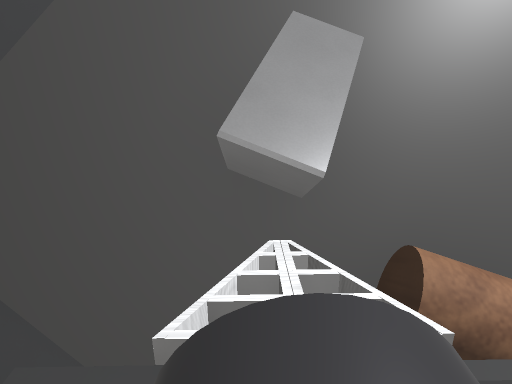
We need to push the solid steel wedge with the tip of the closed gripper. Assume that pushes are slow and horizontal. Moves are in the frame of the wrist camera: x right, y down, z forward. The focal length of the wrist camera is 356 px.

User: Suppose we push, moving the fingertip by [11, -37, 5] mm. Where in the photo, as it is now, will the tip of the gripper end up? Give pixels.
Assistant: [308, 148]

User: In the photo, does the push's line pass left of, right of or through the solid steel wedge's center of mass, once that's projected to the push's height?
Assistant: Right of it

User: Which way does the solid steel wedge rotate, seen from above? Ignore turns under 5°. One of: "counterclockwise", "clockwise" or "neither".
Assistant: counterclockwise

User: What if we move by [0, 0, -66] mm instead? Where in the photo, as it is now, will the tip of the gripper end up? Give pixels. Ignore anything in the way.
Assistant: [304, 302]
